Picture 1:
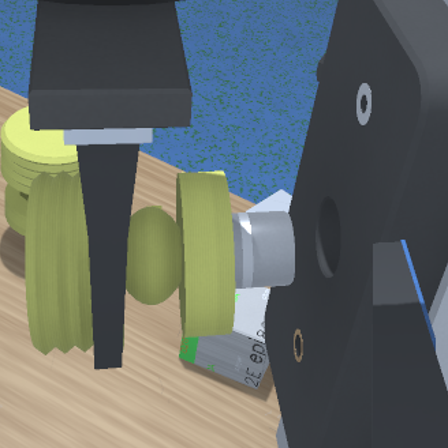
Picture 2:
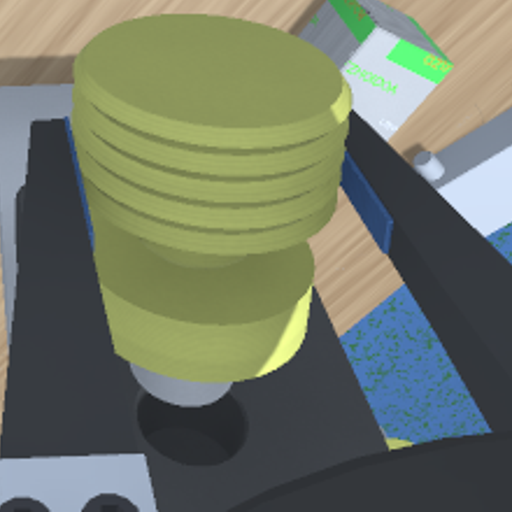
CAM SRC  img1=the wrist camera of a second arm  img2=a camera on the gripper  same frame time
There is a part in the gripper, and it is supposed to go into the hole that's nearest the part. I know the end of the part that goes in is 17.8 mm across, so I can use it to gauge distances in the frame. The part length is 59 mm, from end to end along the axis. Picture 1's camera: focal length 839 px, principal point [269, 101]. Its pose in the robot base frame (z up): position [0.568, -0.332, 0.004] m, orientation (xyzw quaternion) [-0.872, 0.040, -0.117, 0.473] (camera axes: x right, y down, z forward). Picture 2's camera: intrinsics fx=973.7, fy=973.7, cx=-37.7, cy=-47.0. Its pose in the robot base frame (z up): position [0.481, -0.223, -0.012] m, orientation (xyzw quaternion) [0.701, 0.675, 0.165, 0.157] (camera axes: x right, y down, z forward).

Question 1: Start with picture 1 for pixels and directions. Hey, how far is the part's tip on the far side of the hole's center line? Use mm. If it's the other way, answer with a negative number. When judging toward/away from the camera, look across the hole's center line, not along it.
-0.5

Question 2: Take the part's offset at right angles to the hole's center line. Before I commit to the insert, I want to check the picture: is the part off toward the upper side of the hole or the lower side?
It's off toward the lower side in the picture.

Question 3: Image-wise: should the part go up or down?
Up

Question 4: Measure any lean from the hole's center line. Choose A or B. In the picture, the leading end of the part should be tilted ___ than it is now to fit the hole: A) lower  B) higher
A

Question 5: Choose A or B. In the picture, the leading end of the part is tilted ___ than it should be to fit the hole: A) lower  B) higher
B

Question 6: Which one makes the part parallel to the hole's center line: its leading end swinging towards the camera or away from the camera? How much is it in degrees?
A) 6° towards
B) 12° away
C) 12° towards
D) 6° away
D

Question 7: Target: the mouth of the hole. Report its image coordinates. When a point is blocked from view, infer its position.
[327, 236]

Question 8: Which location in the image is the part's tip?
[288, 247]

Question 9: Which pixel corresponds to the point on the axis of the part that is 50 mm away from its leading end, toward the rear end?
[76, 259]

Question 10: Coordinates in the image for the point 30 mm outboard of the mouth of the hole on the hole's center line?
[206, 236]

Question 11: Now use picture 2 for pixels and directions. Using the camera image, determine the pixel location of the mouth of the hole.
[190, 415]

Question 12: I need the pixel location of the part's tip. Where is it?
[180, 368]

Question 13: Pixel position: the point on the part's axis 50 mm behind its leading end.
[204, 115]

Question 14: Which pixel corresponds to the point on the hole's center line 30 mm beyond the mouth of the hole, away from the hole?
[203, 289]

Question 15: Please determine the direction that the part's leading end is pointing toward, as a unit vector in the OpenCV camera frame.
[0.00, 0.94, 0.35]

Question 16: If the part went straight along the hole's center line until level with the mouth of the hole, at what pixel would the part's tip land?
[176, 408]

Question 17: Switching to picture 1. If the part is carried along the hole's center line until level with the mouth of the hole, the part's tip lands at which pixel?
[328, 247]

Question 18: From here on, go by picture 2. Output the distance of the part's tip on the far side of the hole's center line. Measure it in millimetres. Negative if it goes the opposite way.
0.9
